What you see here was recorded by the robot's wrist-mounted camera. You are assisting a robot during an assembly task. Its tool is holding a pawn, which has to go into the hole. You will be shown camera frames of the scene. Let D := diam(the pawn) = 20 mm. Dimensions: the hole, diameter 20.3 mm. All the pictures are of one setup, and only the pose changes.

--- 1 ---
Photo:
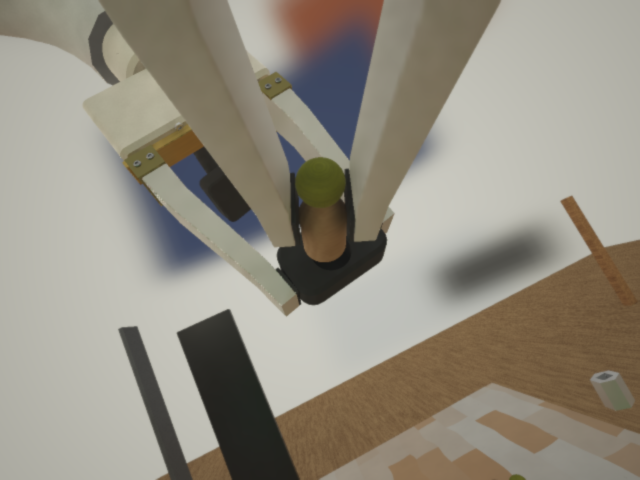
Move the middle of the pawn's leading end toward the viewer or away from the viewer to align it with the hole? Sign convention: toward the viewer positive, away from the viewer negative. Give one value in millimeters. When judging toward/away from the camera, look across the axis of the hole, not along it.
0

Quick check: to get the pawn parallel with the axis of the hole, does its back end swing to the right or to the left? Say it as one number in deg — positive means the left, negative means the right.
0.0

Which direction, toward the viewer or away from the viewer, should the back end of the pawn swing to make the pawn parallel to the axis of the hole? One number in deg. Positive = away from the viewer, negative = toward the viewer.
0.0
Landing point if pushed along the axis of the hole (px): (325, 252)
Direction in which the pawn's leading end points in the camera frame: [0.05, 0.47, 0.88]

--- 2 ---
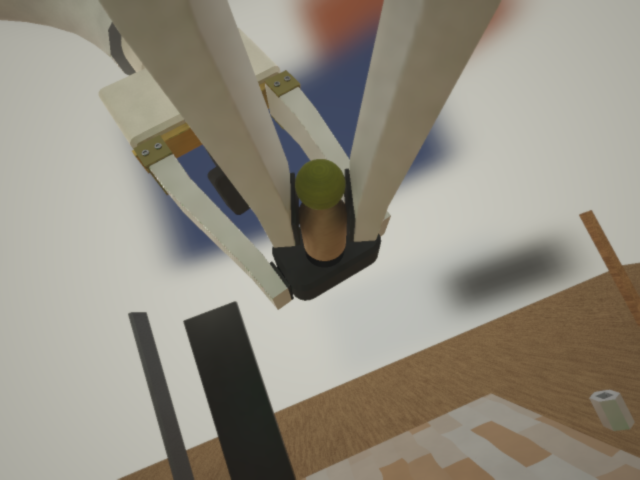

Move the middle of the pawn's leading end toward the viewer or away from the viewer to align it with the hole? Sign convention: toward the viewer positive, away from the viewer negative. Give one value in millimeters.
-2

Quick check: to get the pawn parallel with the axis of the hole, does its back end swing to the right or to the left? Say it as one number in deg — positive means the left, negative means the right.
-0.2

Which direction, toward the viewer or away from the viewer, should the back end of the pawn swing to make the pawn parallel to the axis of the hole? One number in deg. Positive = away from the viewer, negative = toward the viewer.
2.0
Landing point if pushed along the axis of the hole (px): (325, 252)
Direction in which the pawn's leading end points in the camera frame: [0.05, 0.44, 0.90]

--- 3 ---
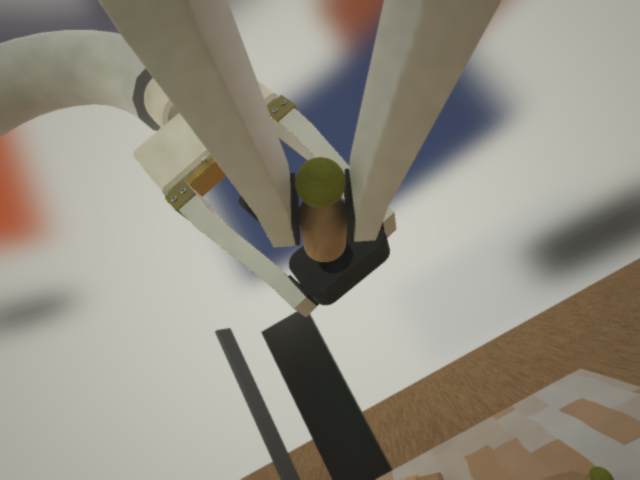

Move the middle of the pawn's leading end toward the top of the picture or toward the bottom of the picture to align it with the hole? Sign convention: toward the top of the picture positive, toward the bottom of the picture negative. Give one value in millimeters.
5

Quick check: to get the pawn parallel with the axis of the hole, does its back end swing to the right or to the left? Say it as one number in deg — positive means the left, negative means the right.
14.0

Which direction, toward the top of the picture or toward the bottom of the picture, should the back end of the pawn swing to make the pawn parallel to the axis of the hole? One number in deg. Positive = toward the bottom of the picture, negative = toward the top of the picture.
1.1
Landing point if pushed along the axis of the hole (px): (337, 263)
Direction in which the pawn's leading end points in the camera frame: [0.05, 0.47, 0.88]

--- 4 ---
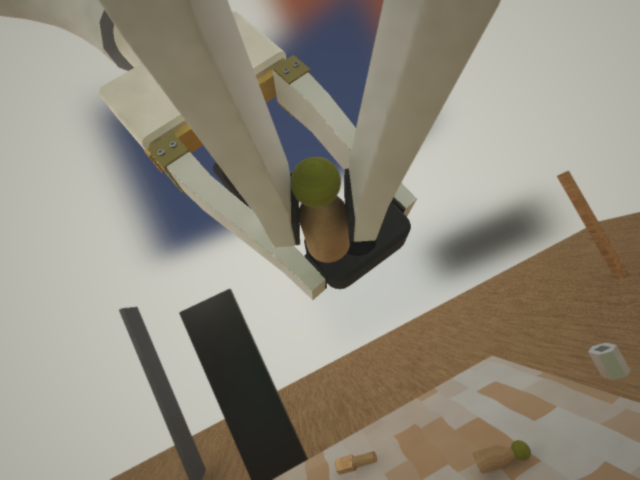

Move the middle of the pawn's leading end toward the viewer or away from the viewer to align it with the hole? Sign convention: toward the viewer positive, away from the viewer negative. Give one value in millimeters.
-10

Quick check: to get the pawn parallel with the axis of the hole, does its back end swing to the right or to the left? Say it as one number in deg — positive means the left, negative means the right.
-4.9

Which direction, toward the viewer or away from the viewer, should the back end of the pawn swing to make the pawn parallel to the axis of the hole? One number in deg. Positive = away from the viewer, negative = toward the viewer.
-4.0
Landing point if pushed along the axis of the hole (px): (329, 253)
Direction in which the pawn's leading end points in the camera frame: [0.12, 0.48, 0.87]

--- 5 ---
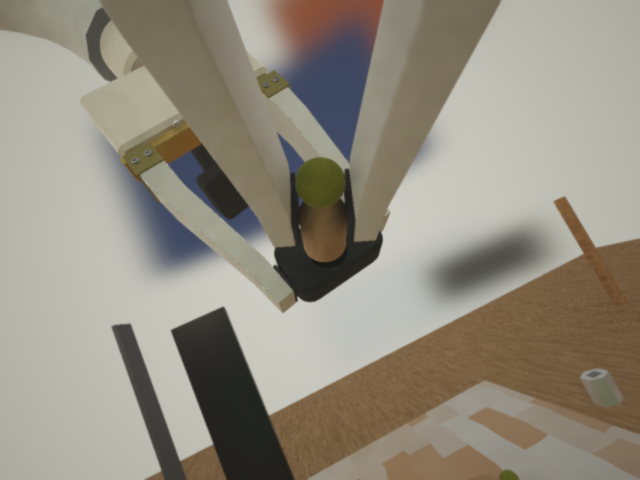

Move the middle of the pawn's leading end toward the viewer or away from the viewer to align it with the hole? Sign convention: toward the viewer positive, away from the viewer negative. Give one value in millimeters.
-2

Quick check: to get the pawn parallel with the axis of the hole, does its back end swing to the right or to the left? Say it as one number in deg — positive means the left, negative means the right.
-0.9

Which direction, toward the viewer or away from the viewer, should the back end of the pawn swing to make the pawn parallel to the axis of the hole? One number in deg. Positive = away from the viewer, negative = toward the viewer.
-0.3
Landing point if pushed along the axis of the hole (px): (325, 253)
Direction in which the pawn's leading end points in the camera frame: [0.05, 0.47, 0.88]

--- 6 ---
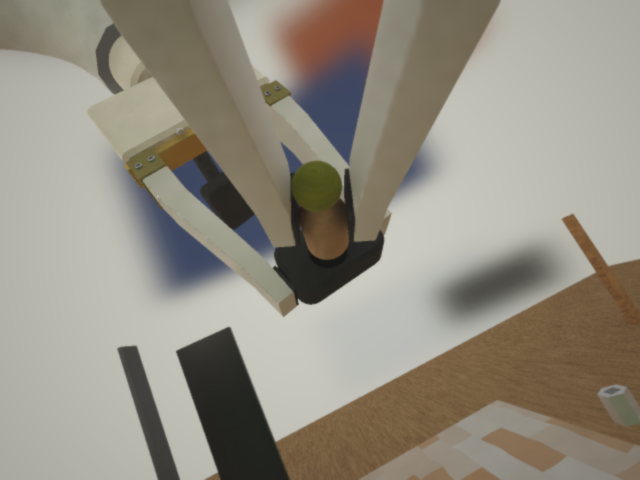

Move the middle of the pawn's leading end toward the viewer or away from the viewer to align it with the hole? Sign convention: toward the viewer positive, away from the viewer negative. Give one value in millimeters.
0

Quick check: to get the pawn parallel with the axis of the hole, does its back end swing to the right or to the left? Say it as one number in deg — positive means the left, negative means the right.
-3.4

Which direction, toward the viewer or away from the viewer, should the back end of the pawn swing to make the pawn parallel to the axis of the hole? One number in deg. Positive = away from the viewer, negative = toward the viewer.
6.9
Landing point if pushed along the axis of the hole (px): (328, 250)
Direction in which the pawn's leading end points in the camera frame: [0.10, 0.41, 0.91]

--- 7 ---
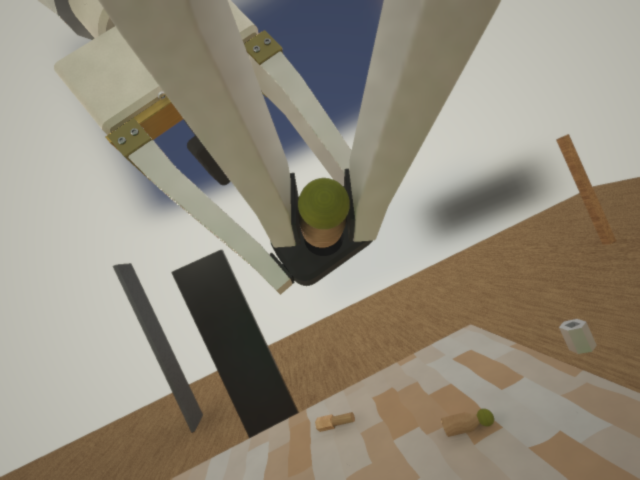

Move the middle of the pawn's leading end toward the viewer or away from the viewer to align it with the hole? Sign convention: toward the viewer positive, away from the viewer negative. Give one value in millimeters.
2

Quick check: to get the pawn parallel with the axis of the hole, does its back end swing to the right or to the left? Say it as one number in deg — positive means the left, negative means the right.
1.3

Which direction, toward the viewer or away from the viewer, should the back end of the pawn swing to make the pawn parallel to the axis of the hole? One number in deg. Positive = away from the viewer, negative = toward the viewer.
9.9
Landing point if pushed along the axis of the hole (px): (322, 233)
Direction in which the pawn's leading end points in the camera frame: [-0.01, 0.14, 0.99]

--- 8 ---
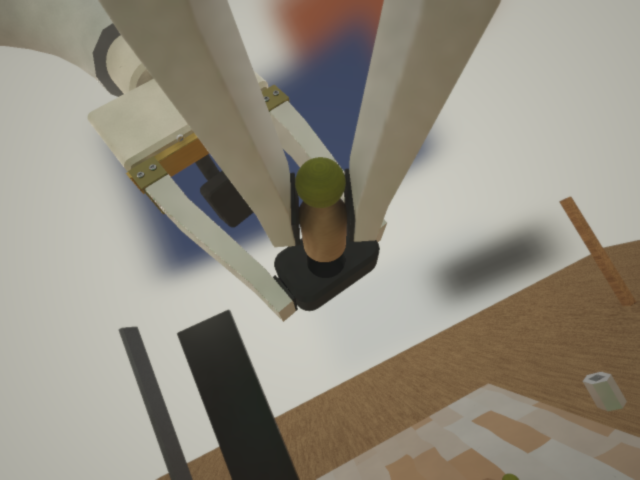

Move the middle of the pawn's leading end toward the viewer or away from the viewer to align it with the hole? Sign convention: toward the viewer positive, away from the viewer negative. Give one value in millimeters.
0

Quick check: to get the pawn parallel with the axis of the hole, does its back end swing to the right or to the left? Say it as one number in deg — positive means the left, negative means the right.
0.0

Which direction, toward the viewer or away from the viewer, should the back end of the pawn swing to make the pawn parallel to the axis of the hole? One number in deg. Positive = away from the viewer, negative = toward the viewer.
0.0
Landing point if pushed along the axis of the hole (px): (325, 260)
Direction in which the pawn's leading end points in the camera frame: [0.05, 0.47, 0.88]
